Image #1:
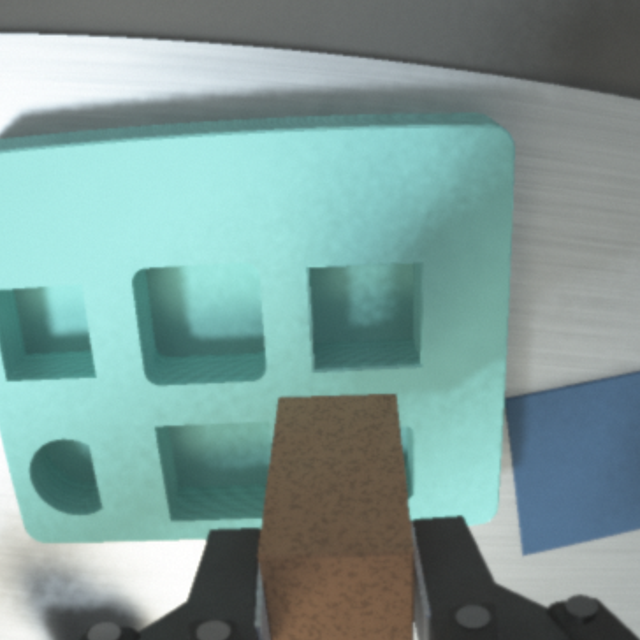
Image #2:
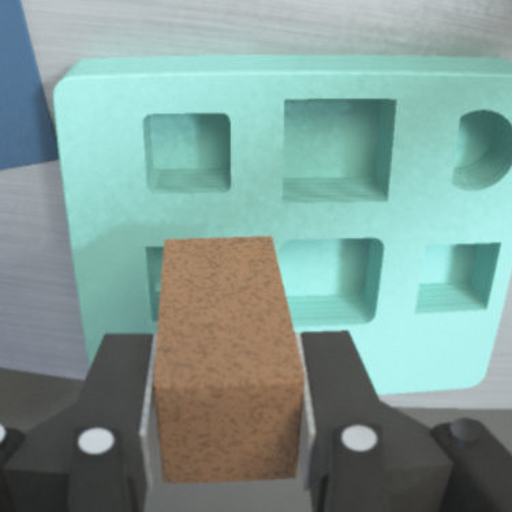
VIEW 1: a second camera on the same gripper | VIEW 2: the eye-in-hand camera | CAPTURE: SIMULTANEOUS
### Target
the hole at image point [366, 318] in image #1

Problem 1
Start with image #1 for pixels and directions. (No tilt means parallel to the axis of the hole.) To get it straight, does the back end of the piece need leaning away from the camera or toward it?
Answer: Toward the camera
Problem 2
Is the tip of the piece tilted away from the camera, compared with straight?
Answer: No
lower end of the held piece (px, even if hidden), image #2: (219, 282)
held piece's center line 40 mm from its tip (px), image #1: (339, 582)
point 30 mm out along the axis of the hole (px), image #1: (376, 381)
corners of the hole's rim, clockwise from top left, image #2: (145, 248), (237, 247), (237, 322), (151, 322)
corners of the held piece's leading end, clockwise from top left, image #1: (281, 397), (393, 394), (395, 486), (289, 489)
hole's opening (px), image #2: (192, 286)
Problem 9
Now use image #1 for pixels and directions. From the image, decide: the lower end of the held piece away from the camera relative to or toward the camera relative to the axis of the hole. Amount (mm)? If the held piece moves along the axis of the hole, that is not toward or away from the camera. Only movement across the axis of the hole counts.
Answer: away, 15.9 mm
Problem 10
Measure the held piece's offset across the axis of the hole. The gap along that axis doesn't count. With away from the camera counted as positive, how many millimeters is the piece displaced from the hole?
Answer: 15.9 mm
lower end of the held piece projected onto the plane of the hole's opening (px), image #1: (336, 389)
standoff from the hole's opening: 23.3 mm
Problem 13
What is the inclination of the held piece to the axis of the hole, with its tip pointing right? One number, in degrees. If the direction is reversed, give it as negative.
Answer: 2
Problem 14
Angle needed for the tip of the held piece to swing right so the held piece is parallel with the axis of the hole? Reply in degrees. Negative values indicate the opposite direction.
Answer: -2
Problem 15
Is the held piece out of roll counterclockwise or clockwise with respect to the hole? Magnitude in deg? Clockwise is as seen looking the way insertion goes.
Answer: 0°
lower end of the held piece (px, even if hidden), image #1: (339, 443)
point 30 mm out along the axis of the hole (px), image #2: (187, 362)
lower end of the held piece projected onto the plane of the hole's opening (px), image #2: (219, 230)
